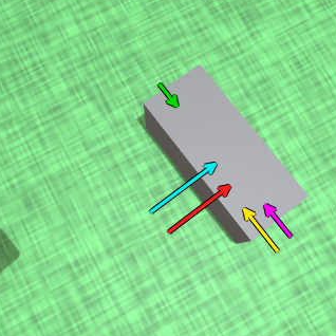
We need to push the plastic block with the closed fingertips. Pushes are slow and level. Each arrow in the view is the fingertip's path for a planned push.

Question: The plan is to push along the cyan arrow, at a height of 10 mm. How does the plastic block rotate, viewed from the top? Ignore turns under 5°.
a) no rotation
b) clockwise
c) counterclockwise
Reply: a

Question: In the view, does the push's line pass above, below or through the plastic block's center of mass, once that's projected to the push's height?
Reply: Through it

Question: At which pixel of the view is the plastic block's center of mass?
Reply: [218, 158]

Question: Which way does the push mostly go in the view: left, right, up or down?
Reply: right

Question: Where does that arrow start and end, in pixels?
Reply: From [151, 211] to [214, 164]
